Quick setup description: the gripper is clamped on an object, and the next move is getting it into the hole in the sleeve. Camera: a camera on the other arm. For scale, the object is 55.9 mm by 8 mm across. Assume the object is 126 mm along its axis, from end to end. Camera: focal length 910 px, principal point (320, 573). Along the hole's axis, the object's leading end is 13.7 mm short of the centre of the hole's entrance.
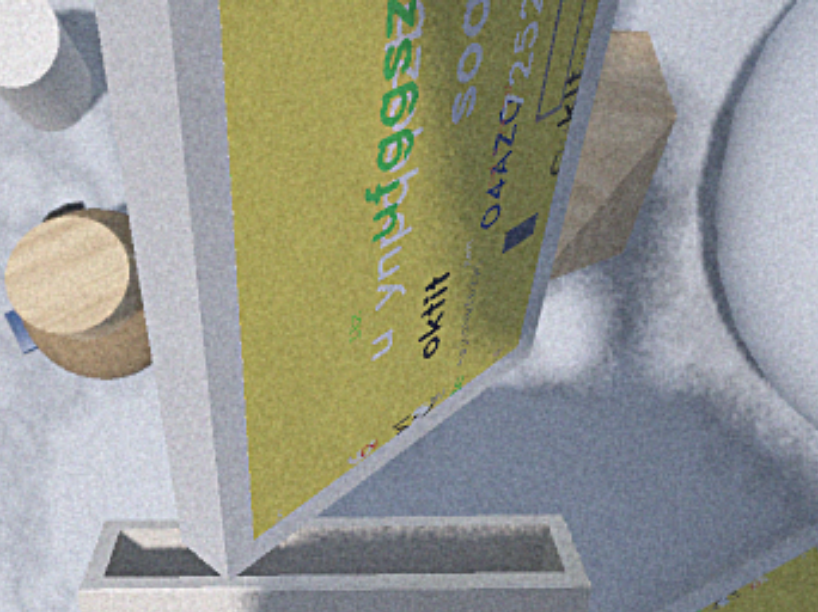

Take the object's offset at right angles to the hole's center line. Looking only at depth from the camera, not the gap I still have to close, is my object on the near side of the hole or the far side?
It's on the far side.
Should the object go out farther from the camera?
No
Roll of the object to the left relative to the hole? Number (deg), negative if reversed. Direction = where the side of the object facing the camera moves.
-46
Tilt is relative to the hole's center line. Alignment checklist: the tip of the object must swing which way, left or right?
right
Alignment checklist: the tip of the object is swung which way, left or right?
left
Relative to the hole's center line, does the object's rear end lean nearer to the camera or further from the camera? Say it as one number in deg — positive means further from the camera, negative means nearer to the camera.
-17
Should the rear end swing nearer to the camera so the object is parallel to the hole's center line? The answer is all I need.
no
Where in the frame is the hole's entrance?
(333, 549)
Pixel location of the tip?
(371, 446)
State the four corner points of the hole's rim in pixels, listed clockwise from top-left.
(120, 529), (547, 524), (565, 572), (103, 577)
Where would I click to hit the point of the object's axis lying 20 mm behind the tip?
(382, 316)
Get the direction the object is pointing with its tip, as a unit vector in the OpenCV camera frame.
[-0.02, 0.61, 0.79]
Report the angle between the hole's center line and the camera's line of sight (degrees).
56
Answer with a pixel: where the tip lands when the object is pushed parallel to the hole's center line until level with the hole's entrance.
(370, 536)
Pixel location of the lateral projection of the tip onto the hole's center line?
(332, 458)
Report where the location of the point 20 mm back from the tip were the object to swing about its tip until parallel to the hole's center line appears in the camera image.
(373, 291)
